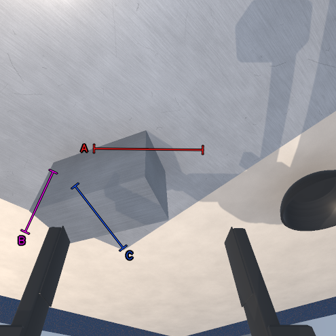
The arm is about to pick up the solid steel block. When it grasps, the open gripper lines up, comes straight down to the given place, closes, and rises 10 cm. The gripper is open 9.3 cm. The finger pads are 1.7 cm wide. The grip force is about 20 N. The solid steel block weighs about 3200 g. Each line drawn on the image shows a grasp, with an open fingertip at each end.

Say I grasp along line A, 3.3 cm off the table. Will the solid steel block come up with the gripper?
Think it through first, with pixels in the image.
Open fingertips: [94, 148] and [202, 149]
Way in: clear.
The fingers overlap it by 3.4 cm from their tips.
They meet a corner or a slope.
That's too steep for friction to hold.
Answer: No
